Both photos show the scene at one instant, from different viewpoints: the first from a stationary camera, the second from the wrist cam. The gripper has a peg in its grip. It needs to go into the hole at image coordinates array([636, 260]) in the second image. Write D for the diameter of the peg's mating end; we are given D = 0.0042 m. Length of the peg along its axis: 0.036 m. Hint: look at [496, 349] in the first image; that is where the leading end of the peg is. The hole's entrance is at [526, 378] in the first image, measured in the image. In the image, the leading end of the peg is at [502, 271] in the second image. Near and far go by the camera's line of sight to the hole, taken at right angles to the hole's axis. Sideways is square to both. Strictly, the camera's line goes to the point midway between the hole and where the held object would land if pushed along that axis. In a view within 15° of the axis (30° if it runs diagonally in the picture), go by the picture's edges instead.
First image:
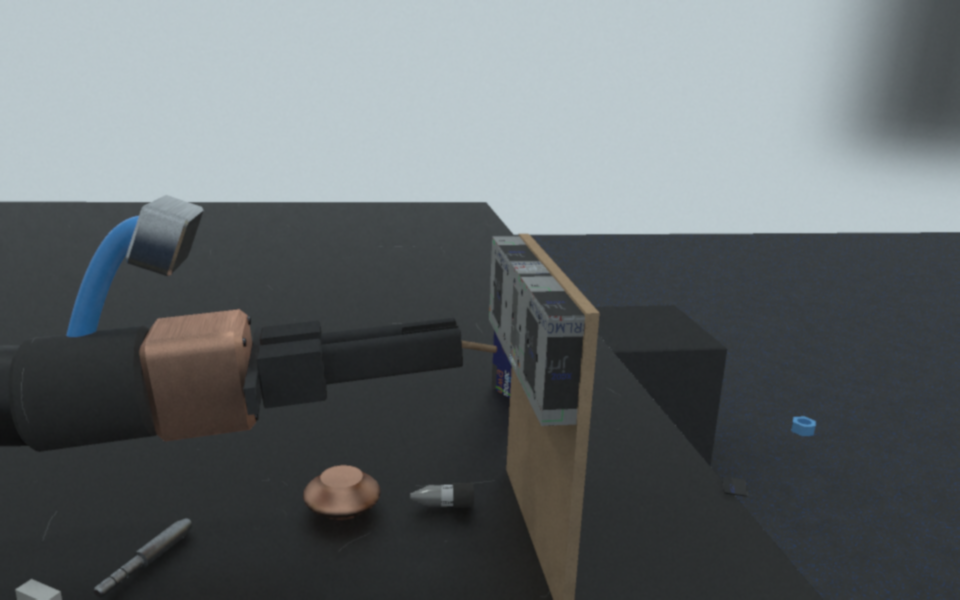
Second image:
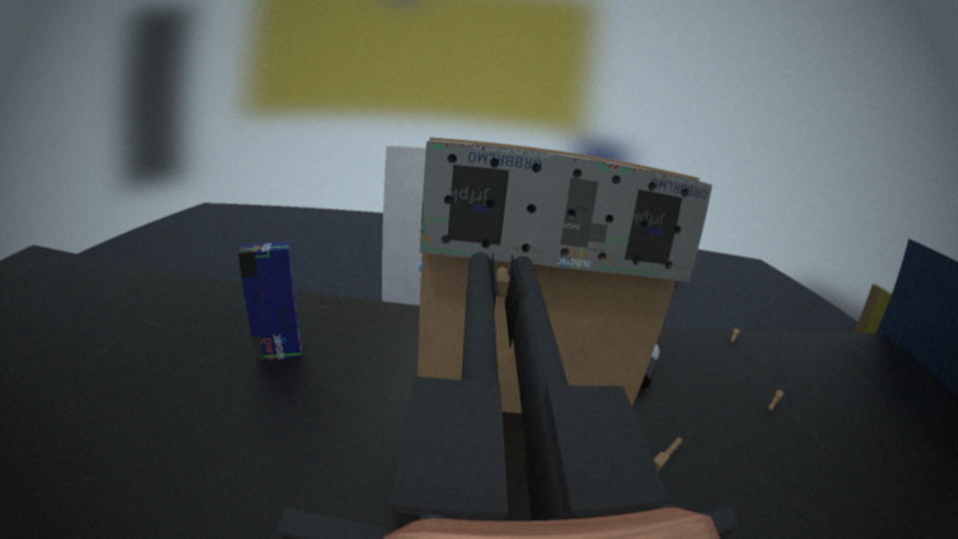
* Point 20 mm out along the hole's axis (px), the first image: [487, 379]
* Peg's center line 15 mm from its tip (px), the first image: [471, 345]
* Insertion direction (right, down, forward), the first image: [0.99, -0.02, 0.16]
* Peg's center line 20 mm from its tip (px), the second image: [501, 279]
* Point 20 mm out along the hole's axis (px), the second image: [651, 275]
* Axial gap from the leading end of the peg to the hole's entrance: 2.4 mm
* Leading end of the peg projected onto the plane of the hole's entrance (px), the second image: [502, 269]
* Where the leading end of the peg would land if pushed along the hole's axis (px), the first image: [500, 349]
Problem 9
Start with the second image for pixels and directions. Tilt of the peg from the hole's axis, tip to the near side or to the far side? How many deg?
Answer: 10° to the far side
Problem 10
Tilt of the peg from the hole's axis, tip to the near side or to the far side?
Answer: Far side
